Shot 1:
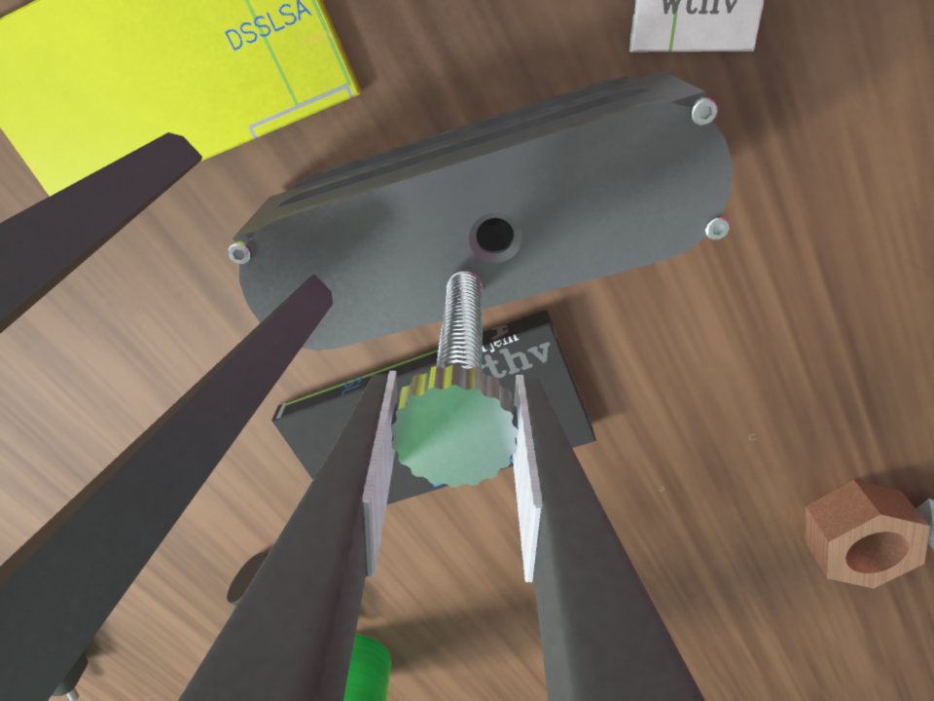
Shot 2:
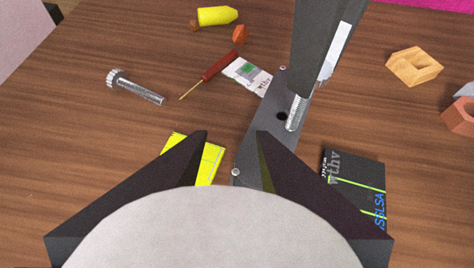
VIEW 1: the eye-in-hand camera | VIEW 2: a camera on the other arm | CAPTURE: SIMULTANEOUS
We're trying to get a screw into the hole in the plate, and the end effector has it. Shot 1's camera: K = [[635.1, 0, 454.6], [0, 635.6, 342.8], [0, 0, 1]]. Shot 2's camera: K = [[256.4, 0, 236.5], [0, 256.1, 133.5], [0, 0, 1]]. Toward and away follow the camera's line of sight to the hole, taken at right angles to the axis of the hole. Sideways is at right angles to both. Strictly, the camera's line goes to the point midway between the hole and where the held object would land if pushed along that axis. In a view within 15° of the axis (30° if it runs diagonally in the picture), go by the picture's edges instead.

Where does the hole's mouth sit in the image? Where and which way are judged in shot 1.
(495, 238)
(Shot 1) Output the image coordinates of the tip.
(464, 286)
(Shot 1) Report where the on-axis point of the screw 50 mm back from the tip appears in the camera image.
(457, 390)
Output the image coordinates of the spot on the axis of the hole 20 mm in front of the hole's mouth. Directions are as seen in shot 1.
(498, 268)
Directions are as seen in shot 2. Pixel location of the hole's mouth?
(282, 114)
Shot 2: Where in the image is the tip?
(290, 126)
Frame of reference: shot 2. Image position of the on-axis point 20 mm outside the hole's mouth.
(287, 99)
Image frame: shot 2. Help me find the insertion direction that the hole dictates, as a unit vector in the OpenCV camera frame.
[-0.05, 0.56, 0.83]
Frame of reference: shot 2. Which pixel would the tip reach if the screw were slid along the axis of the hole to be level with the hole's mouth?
(290, 128)
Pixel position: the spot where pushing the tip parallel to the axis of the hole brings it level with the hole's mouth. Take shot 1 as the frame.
(464, 282)
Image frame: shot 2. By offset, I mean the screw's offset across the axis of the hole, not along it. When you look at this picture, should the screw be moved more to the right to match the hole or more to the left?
left
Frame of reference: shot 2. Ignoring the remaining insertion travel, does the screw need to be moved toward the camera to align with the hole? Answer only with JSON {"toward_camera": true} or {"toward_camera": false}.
{"toward_camera": false}
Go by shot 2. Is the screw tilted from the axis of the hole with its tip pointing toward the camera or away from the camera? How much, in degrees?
away, 1.4 deg
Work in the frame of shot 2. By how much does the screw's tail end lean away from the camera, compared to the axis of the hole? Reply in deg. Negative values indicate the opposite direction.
-1.4
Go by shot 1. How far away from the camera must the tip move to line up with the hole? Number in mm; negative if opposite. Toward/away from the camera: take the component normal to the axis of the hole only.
-13
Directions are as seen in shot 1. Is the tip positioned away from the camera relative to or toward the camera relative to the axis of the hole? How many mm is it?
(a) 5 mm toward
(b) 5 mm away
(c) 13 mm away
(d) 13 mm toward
c
